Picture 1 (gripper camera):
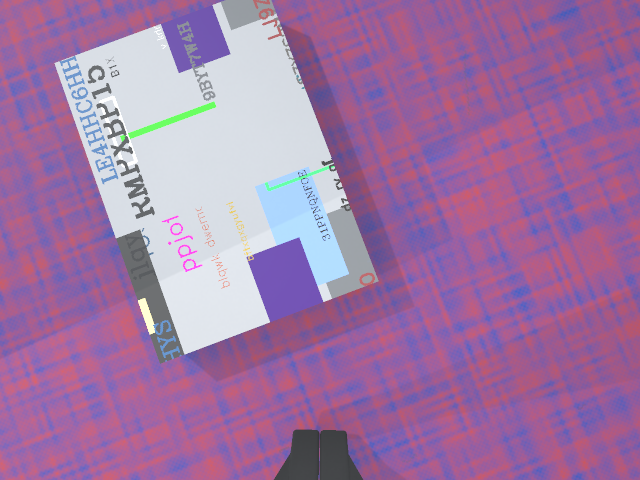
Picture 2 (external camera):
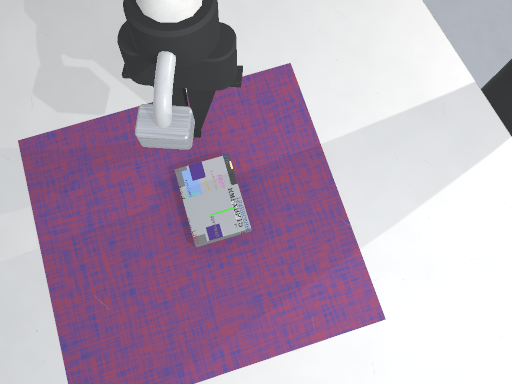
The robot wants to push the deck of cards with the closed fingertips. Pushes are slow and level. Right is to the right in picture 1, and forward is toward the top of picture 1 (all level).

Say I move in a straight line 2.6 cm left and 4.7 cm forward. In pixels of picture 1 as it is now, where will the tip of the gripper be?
(227, 274)

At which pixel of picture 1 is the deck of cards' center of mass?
(221, 176)

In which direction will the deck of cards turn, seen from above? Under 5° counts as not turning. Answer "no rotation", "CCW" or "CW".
CW
